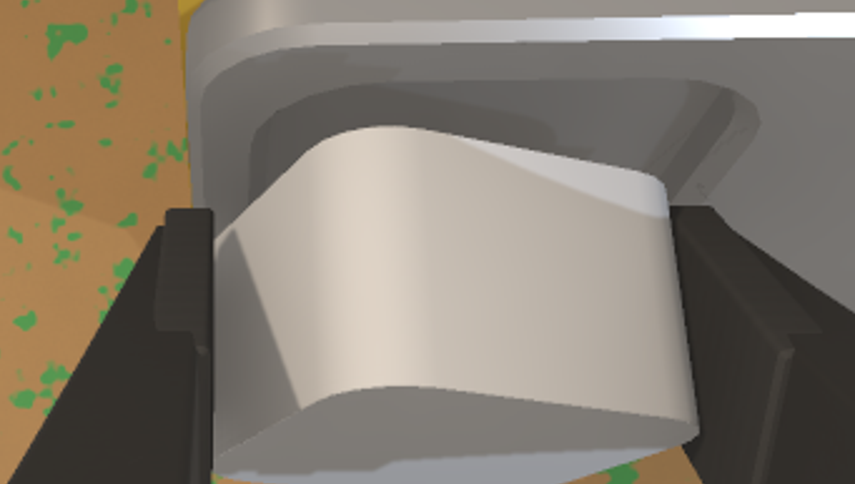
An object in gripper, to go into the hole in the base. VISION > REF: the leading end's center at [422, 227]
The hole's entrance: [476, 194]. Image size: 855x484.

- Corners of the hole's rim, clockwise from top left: [272, 93], [775, 86], [631, 271], [261, 272]
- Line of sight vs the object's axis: 66.5°
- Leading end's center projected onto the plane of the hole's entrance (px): [419, 184]
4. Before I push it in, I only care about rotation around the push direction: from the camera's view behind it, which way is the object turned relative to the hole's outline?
Clockwise
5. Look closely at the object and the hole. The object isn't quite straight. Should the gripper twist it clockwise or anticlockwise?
anticlockwise
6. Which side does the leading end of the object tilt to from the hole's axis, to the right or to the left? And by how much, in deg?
Left, 0.4°
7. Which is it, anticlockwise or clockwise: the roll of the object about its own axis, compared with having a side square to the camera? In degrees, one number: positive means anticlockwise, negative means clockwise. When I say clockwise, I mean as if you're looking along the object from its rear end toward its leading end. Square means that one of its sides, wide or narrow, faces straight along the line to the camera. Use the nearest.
-32.5
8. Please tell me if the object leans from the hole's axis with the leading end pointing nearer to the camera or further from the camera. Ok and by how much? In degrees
Further, 0.2°
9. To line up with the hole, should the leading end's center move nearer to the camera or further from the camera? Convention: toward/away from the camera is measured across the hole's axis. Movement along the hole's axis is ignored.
Further
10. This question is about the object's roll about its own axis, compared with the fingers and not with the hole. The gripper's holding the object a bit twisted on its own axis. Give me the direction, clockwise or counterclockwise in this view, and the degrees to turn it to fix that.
Counterclockwise, 23.2°
